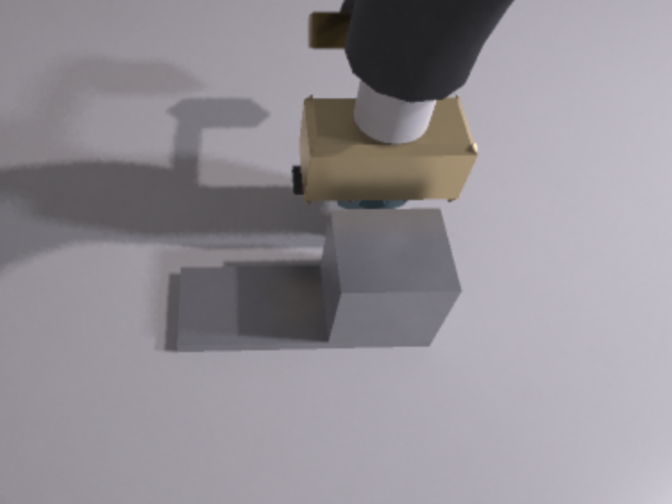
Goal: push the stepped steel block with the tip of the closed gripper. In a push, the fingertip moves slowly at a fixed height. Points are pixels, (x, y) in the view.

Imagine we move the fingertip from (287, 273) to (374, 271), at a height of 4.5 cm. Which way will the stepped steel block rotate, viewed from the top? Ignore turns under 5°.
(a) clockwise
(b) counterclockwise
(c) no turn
c
